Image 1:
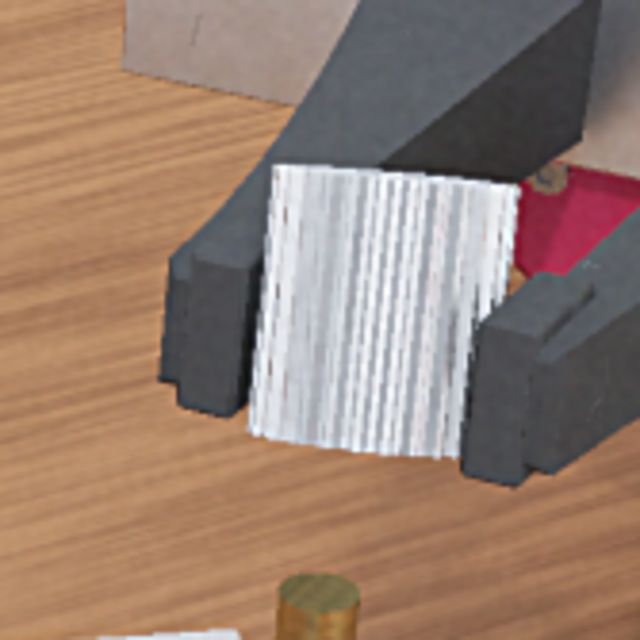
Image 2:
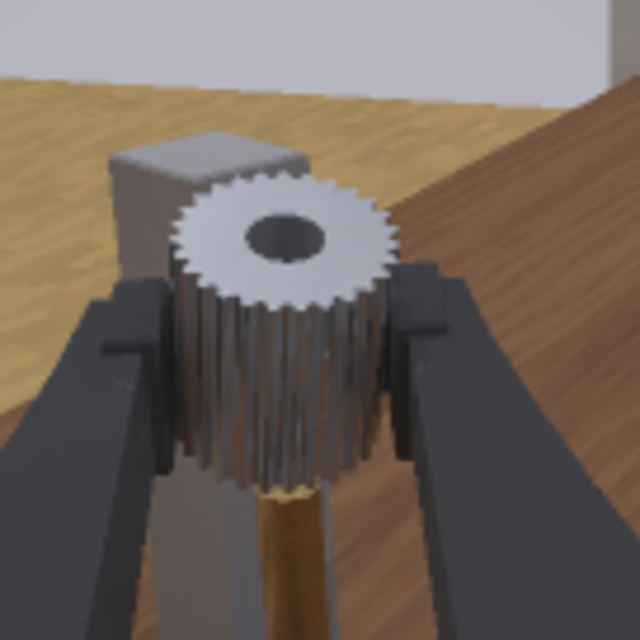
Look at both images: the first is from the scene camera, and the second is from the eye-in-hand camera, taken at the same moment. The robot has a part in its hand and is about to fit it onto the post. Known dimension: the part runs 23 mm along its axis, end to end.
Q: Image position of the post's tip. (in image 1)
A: (319, 592)

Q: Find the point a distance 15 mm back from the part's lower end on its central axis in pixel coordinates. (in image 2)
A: (282, 305)

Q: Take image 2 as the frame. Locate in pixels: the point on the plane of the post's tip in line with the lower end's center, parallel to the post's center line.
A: (283, 519)

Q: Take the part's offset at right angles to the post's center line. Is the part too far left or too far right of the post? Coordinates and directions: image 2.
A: left

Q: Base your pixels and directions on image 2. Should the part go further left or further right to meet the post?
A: right

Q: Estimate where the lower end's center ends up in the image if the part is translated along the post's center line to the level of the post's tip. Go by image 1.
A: (358, 553)

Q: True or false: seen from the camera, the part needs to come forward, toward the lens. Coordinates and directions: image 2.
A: False

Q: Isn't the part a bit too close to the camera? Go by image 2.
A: Yes

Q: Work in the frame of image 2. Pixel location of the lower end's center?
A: (276, 419)

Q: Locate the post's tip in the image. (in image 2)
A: (287, 485)

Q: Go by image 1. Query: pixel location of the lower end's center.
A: (368, 441)

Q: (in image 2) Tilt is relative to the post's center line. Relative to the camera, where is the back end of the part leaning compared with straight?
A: Toward the camera

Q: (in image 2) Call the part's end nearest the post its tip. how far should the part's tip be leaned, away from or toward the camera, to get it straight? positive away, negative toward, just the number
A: -21°

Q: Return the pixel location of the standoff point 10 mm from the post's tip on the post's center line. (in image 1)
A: (327, 491)

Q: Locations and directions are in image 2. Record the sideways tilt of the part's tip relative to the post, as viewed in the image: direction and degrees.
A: Left, 5°

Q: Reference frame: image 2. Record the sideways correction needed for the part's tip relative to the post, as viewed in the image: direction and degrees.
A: Right, 5°

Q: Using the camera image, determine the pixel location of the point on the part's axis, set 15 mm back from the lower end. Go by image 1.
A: (386, 269)

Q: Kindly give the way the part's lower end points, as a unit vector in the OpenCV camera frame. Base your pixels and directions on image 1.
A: [-0.08, 0.97, 0.21]

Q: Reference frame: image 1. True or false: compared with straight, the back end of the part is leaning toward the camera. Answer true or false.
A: false

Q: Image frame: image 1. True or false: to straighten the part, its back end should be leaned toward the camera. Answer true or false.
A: true
